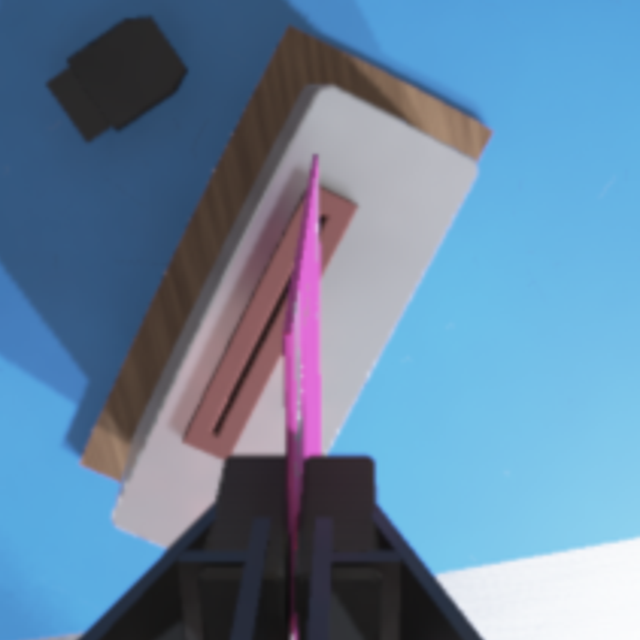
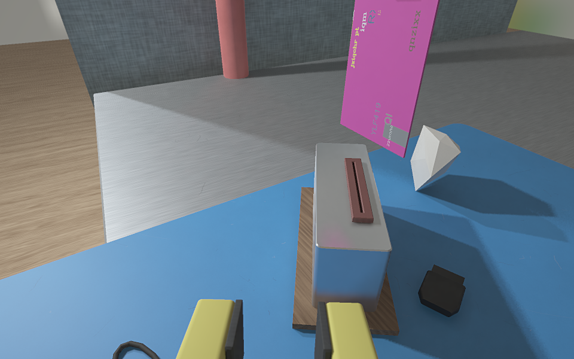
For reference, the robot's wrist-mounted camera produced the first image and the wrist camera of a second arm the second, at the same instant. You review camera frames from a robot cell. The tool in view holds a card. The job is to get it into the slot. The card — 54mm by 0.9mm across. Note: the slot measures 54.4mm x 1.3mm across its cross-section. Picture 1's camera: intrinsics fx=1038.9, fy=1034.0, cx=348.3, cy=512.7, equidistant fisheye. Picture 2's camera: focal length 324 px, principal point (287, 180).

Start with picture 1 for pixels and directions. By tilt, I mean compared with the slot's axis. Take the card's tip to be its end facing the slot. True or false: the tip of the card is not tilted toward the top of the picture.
False
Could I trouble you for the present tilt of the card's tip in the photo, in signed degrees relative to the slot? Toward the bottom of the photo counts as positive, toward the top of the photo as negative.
-7°
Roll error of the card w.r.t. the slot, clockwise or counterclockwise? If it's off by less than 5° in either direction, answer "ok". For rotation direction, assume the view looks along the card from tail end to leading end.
Counterclockwise
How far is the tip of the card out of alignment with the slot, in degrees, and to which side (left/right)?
6 degrees, right
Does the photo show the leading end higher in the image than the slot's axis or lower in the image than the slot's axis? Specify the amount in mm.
13.8 mm higher
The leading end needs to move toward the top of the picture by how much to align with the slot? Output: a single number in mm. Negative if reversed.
-13.8
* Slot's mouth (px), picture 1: (267, 326)
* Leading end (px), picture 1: (317, 303)
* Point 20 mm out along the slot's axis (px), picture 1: (269, 350)
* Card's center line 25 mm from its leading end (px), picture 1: (312, 356)
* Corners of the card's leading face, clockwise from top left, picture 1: (313, 161), (318, 161), (321, 434), (316, 434)
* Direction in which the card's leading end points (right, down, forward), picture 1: [0.00, -0.51, 0.86]
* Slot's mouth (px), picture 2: (357, 184)
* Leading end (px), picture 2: (368, 138)
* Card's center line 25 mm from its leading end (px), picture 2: (376, 90)
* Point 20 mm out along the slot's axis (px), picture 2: (361, 157)
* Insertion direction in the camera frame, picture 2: [0.00, 0.82, 0.57]
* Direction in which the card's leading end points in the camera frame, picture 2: [-0.04, 0.89, 0.45]
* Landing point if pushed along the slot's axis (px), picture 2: (358, 199)
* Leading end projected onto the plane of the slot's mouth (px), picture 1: (303, 263)
